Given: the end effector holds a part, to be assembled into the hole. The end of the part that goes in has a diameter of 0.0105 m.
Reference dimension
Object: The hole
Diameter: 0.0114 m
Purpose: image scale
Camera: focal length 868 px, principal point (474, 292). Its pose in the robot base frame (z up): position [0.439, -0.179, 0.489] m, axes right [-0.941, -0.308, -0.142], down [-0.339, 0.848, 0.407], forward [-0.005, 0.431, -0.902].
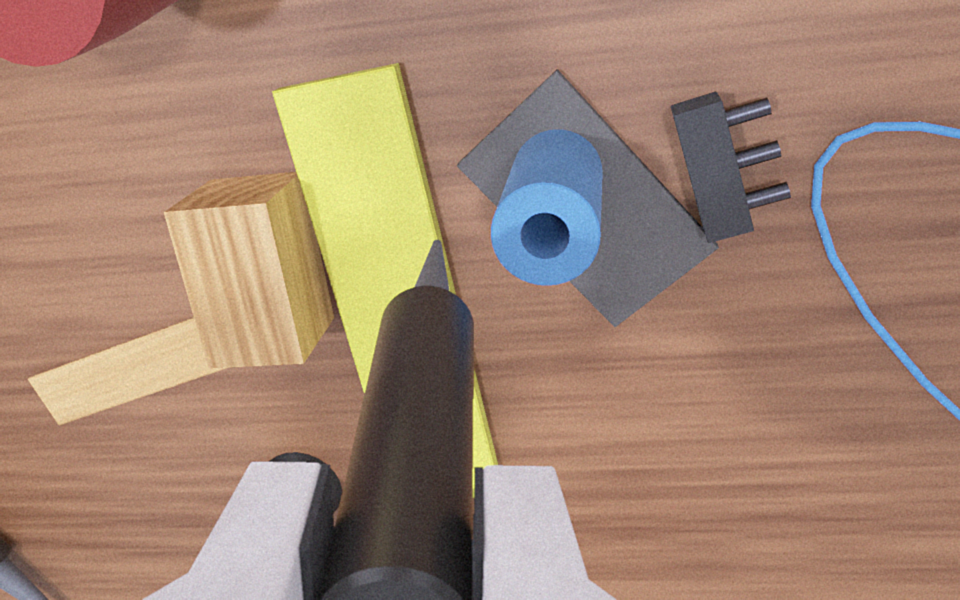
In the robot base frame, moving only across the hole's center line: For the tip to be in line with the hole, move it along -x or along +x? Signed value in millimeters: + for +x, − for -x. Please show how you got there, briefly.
Move right ≈ 22.9 mm, along [-1.00, -0.01, 0.00]
Move to the far side ≈ -9.8 mm, along [-0.01, 1.00, 0.00]
x: 22.9 × -1.0 + -9.8 × -0.01 = -22.8 mm
Final answer: -22.8
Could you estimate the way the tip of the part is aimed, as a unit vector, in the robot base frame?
[0.14, 0.03, -0.99]
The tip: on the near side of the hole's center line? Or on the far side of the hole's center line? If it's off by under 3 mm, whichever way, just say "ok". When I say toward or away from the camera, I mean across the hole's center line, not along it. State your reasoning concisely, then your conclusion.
Tip at (437, 243), hole at (544, 236)
Gap along the axis ≈ 2.4 mm
Pushed straight in, it lands at (438, 239)
Its miss has a component of 39.2 px to the far side
Scale that way ≈ 4.0 px/mm
Offset = 39.2 / 4.0 = 9.8 mm
Final answer: Far side
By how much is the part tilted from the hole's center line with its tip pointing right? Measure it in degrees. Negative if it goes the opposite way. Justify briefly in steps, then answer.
Tip at (437, 243)
50 mm back along its center line: (425, 346)
If it were straight, that would be at (386, 342)
The difference has a component of 37.7 px right
At about 5.54 px/mm, that's 37.7 / 5.54 = 6.8 mm
Its tail end leans asin(6.8 / 50) = 8° that way, so its tip points left
Final answer: -8
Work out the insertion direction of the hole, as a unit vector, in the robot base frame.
[0.00, 0.00, -1.00]
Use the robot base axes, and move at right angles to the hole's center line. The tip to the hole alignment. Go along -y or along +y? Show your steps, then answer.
Move right ≈ 22.9 mm, along [-1.00, -0.01, 0.00]
Move to the far side ≈ -9.8 mm, along [-0.01, 1.00, 0.00]
y: 22.9 × -0.01 + -9.8 × 1.0 = -10.0 mm
Final answer: -y
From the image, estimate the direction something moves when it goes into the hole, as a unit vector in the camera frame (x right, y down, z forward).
[0.14, -0.41, 0.90]
